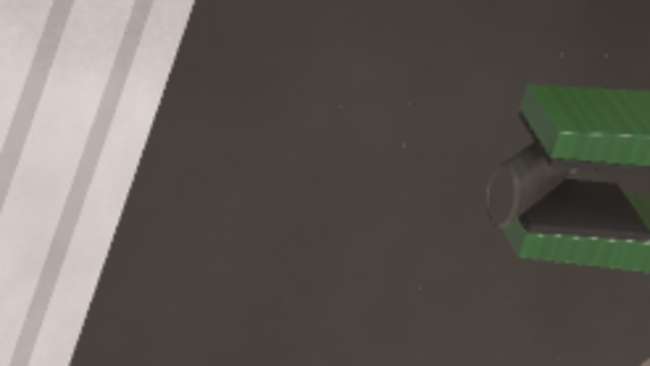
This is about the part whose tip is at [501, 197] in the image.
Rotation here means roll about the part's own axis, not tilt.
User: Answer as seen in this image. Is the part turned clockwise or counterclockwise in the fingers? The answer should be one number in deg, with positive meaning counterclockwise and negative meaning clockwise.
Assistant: +8

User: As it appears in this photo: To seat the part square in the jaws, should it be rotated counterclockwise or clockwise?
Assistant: clockwise

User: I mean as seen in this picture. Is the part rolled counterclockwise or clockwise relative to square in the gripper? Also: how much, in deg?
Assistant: counterclockwise, 8 deg
